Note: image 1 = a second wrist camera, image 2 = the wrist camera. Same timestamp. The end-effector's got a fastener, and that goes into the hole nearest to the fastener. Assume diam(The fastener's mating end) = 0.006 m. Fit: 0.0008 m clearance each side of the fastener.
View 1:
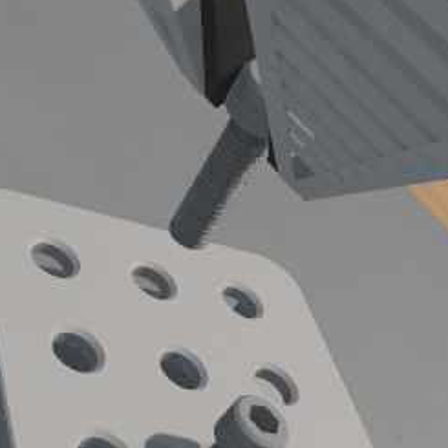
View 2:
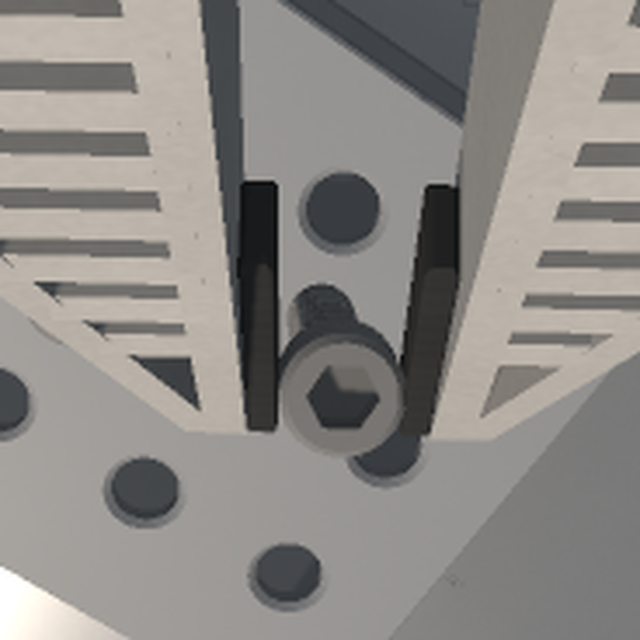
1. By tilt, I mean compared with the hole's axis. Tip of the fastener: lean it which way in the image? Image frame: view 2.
Right
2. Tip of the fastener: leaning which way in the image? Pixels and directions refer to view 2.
Left
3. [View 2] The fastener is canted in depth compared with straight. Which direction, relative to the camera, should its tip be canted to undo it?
Toward the camera
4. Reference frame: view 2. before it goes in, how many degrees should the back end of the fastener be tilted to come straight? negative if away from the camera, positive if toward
-8°
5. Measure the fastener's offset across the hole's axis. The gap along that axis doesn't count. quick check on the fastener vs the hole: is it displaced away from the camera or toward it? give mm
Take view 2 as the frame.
away from the camera, 1 mm
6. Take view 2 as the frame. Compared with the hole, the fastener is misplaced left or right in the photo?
Left
